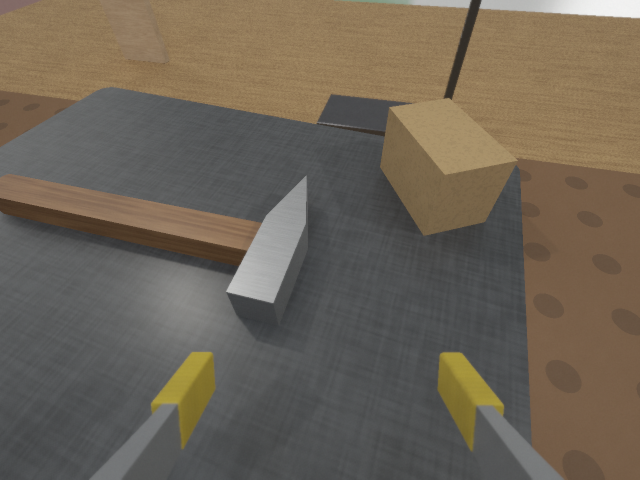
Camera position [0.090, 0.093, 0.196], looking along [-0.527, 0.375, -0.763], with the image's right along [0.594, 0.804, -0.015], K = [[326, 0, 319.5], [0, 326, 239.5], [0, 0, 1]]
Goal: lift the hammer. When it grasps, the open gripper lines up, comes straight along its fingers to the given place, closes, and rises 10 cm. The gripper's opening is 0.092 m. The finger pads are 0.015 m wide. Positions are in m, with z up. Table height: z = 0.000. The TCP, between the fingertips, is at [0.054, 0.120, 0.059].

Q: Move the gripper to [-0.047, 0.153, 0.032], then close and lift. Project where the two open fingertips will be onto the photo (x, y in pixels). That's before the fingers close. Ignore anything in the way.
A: [206, 232] and [342, 232]

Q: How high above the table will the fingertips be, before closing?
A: 0.032 m

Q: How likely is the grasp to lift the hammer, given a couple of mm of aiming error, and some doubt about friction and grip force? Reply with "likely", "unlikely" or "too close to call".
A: too close to call

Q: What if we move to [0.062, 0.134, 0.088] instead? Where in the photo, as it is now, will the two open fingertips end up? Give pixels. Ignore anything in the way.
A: [240, 336] and [506, 337]

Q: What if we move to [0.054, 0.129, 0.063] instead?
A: [232, 353] and [456, 354]

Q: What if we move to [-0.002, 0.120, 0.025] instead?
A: [189, 312] and [346, 312]

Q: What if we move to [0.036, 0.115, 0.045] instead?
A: [195, 355] and [391, 356]

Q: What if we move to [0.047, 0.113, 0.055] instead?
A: [194, 370] and [410, 371]

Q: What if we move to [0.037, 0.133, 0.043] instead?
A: [232, 337] and [419, 338]

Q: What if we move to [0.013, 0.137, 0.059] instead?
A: [211, 283] and [396, 283]
